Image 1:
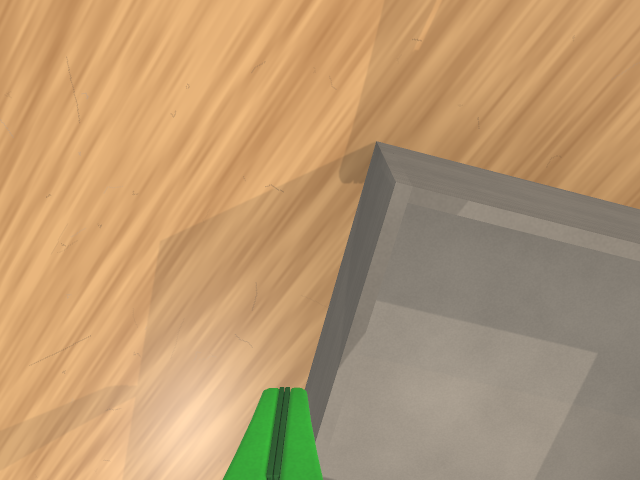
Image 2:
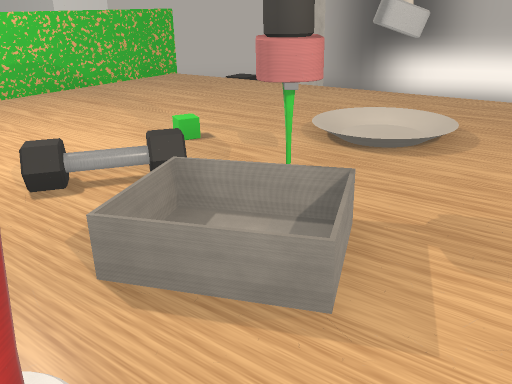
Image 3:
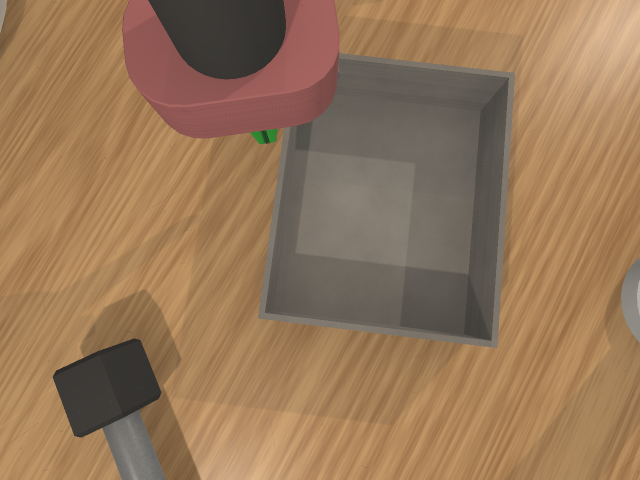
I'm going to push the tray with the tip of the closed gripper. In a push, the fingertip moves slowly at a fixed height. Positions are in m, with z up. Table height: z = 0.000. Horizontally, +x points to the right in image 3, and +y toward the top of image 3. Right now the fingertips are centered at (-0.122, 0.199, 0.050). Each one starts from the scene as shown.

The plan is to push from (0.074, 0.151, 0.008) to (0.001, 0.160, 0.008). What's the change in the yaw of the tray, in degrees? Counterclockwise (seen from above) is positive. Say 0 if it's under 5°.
0

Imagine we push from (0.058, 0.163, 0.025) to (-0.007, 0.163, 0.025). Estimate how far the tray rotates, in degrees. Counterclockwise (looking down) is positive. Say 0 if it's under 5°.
0

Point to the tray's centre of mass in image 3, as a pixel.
(383, 203)
